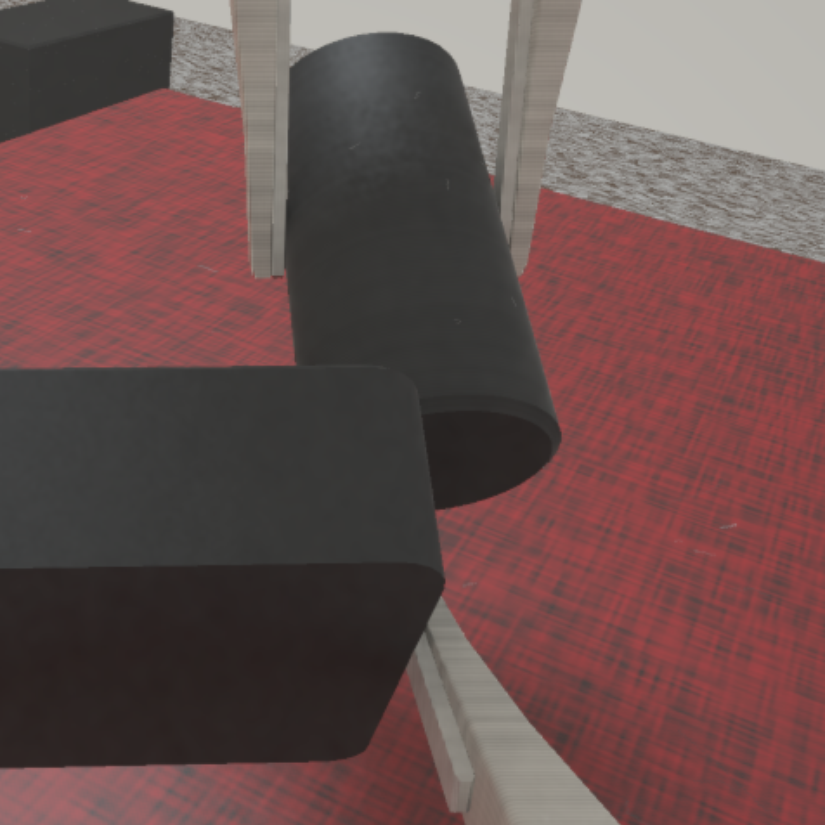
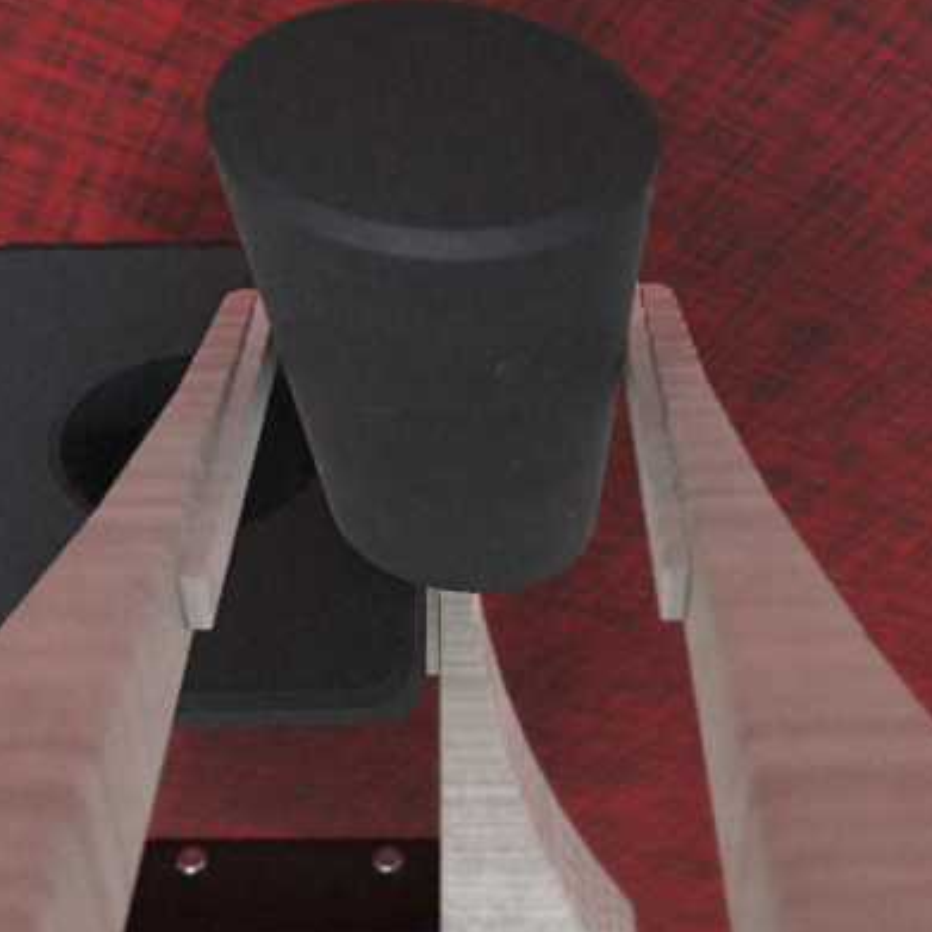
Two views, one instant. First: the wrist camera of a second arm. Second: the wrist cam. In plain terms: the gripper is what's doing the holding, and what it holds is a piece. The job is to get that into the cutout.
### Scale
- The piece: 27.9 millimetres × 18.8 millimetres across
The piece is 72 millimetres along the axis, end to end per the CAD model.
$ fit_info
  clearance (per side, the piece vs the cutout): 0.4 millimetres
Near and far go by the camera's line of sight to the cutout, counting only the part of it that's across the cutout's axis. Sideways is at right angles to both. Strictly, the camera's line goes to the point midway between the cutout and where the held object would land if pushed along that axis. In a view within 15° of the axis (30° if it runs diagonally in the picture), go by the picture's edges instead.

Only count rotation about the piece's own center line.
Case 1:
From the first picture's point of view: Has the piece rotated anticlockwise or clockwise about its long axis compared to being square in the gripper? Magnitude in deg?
9 deg anticlockwise

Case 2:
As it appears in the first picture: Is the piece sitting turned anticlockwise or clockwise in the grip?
Anticlockwise

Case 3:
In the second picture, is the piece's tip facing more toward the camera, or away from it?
Away

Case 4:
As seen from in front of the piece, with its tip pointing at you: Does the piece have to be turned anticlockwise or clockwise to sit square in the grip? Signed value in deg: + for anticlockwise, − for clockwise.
-9

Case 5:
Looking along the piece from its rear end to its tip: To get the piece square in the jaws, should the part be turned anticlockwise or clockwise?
Anticlockwise
